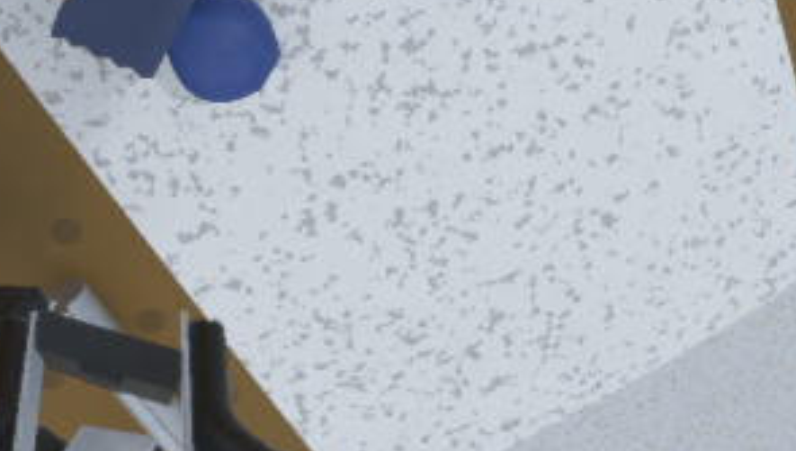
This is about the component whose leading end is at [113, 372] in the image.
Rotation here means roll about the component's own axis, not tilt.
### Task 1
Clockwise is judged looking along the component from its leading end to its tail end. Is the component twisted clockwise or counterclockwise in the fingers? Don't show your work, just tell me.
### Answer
Counterclockwise
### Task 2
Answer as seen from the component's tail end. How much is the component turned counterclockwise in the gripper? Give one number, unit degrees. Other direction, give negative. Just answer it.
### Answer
-17
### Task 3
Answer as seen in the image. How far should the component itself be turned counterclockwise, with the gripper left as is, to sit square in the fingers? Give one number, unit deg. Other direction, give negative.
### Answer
+17
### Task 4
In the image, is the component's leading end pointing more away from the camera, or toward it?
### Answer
Away
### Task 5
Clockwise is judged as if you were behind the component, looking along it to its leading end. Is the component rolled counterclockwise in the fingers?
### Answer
No
